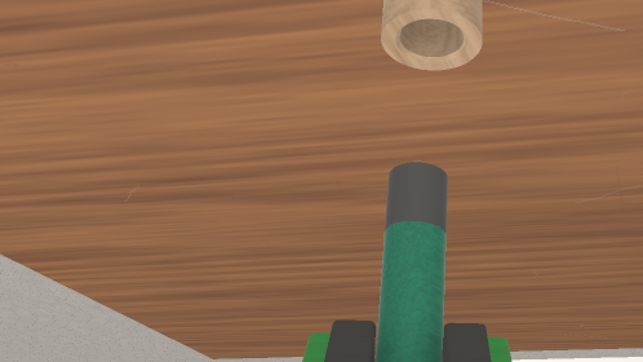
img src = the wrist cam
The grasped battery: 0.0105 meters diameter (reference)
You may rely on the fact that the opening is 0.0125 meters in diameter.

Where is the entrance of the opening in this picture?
(431, 41)
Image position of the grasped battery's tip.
(418, 175)
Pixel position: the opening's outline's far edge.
(430, 60)
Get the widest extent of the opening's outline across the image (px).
64 px
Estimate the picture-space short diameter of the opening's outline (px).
39 px
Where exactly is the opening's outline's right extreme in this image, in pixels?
(463, 43)
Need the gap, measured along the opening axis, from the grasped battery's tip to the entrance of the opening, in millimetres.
28.6 mm
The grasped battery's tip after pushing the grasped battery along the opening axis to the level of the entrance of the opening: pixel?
(423, 42)
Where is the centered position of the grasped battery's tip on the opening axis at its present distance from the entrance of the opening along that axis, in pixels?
(427, 174)
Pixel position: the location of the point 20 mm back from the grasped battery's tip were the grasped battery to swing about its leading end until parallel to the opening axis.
(414, 283)
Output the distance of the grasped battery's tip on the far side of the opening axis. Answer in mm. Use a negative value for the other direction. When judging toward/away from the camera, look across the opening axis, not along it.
0.5
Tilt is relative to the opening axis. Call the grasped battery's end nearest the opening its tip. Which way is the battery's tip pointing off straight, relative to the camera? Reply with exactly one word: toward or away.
away
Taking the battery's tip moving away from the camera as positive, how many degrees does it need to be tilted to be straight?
-2°
